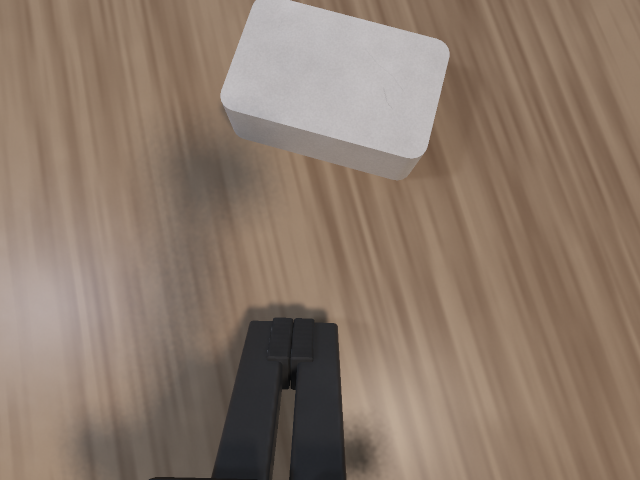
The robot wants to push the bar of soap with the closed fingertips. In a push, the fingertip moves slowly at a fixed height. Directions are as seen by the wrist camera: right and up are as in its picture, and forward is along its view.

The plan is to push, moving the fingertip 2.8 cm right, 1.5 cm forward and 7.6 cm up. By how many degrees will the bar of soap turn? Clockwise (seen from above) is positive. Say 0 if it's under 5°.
-19
